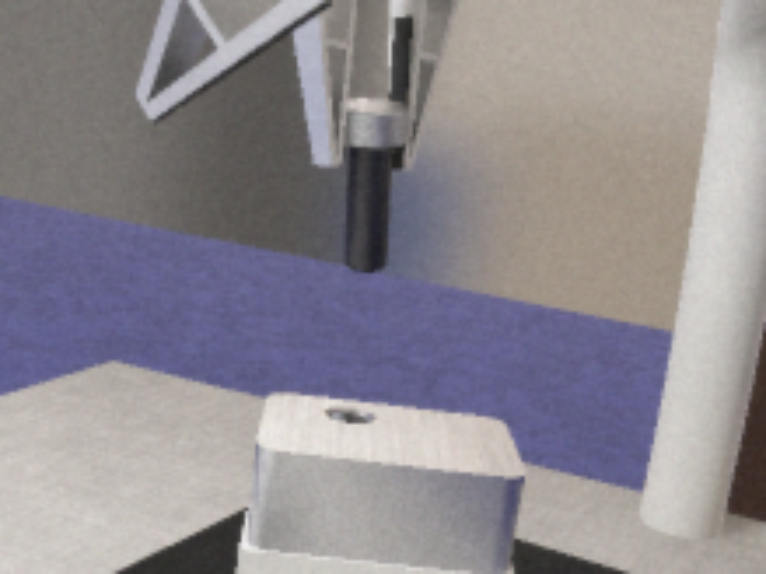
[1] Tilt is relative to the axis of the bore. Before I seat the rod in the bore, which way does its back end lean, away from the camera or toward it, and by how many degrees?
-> Toward the camera, by 7.5 degrees.

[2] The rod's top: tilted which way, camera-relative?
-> Toward the camera.

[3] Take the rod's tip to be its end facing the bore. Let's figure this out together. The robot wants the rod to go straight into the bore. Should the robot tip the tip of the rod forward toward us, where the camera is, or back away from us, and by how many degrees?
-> Forward toward us, 7.5 degrees.

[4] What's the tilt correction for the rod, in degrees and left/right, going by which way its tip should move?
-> 4.7° left

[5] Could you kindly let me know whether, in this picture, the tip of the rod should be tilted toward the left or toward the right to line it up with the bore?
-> The tip should be tilted toward the left.
